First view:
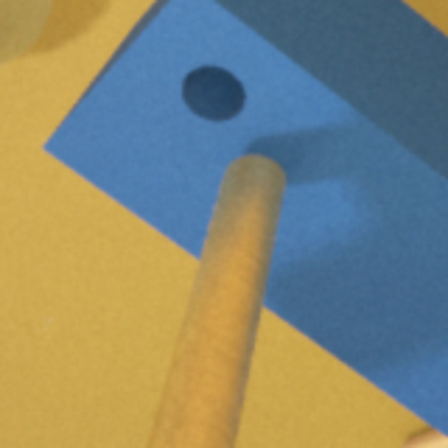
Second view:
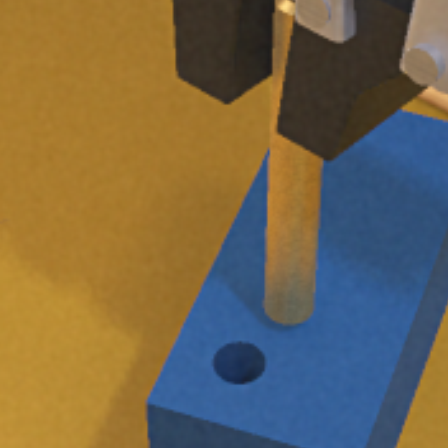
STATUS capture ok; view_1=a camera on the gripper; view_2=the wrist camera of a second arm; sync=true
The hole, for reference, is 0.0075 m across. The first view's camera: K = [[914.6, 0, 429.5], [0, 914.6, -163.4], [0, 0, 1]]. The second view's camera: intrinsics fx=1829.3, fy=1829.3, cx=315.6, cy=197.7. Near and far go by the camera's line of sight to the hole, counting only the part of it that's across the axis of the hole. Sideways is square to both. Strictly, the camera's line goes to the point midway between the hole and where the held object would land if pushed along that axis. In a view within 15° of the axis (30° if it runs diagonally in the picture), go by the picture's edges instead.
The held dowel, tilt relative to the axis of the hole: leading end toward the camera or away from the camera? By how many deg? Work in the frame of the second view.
6 deg toward
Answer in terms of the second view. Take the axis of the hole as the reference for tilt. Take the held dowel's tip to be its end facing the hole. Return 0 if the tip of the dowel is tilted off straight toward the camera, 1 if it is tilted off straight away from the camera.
0
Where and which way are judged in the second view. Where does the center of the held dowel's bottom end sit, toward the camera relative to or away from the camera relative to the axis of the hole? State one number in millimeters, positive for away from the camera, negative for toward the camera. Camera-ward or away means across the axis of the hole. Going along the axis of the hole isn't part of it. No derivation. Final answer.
8.0
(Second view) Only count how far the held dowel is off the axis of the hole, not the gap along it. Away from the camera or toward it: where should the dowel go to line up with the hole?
Toward it
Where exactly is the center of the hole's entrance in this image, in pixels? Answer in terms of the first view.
[213, 93]
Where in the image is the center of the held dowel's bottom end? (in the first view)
[256, 173]
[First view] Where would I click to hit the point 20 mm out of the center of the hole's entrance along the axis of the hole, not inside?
[147, 220]
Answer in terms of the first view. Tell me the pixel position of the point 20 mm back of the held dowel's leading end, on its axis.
[220, 324]
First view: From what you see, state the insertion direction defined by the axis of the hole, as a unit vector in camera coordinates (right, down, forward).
[0.09, -0.33, 0.94]
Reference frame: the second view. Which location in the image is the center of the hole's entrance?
[239, 362]
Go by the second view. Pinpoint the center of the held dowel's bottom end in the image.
[288, 311]
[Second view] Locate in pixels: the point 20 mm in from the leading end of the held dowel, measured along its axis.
[293, 207]
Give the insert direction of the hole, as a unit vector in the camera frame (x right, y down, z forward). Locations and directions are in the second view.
[-0.03, 0.67, 0.74]
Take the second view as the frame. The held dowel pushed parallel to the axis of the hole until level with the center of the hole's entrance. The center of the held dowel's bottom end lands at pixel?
[288, 318]
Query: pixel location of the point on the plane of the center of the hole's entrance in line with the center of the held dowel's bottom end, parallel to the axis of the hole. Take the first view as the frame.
[260, 164]
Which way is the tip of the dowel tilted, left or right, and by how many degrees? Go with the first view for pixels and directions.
Left, 6 degrees
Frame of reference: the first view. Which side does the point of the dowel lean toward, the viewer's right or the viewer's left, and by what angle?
The viewer's left, 6°
